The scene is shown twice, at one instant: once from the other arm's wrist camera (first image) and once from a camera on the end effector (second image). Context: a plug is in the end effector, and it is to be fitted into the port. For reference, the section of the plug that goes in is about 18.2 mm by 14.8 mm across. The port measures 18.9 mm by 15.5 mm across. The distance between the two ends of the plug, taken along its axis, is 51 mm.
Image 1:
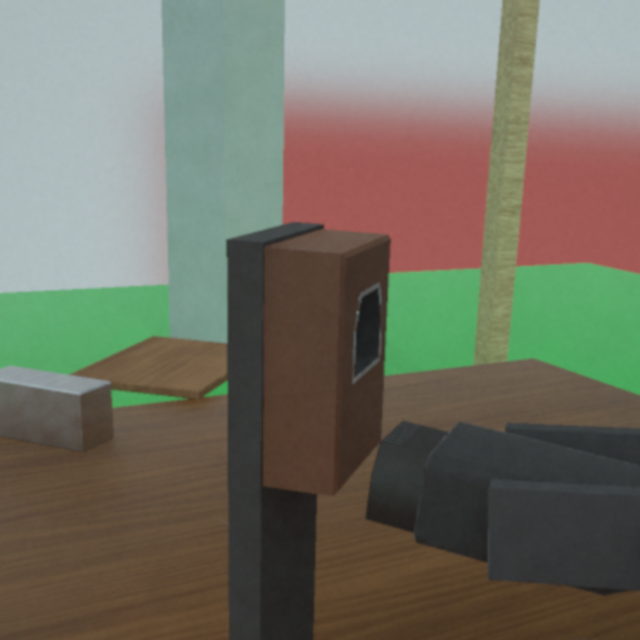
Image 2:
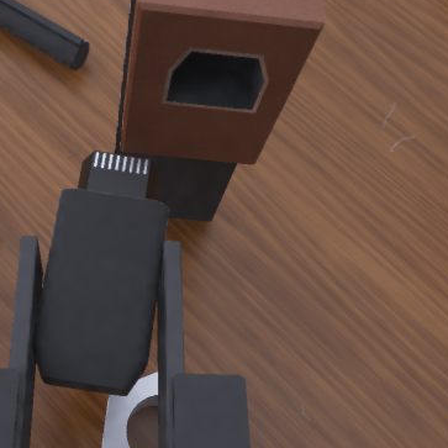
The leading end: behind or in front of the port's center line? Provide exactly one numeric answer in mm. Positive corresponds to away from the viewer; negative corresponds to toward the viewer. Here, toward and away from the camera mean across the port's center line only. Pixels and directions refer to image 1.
-10.5
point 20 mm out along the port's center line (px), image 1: (465, 340)
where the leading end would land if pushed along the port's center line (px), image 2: (124, 135)
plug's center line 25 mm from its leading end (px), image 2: (104, 271)
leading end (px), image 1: (385, 466)
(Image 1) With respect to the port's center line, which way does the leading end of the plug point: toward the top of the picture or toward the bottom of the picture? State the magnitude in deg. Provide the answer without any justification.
7 degrees up
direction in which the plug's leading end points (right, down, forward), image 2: [0.15, -0.95, 0.27]
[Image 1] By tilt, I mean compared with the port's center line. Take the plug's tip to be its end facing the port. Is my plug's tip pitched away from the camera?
Yes.
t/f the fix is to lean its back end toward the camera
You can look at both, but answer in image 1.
false
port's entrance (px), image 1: (368, 330)
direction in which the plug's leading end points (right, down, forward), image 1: [-0.94, -0.24, 0.25]
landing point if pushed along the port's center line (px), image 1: (339, 459)
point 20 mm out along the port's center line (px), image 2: (215, 164)
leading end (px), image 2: (121, 169)
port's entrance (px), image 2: (216, 81)
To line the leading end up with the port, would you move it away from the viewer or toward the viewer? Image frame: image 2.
toward
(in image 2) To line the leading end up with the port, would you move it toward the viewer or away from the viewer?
toward
